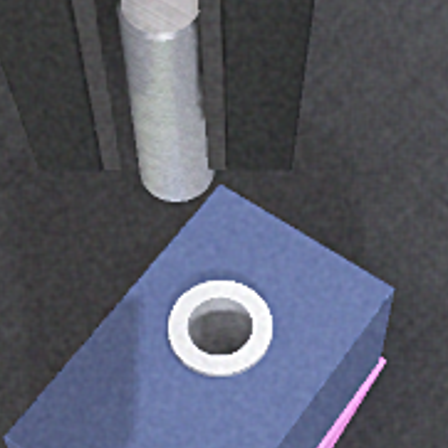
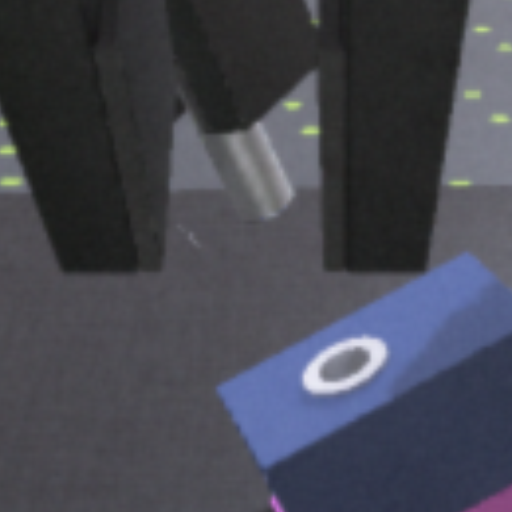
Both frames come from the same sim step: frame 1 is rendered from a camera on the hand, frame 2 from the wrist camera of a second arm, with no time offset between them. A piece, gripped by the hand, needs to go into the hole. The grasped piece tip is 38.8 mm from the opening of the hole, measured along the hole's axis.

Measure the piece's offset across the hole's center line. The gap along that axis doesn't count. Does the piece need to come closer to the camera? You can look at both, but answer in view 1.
Yes.

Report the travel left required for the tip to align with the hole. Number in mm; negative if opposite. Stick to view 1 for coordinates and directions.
-4.6

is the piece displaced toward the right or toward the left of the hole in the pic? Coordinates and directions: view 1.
toward the left
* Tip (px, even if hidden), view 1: x=177, y=172
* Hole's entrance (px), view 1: x=220, y=326
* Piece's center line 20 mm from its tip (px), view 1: x=169, y=85
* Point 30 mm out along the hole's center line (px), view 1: x=215, y=234
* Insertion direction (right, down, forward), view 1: [0.00, 0.50, 0.87]
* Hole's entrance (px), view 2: x=344, y=364
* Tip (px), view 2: x=267, y=207
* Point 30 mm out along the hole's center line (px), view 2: x=281, y=233
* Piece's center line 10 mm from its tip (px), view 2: x=243, y=158
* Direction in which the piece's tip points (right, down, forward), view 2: [0.37, 0.79, 0.49]
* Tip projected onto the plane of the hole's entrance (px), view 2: x=350, y=382
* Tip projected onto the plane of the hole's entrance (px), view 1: x=189, y=299
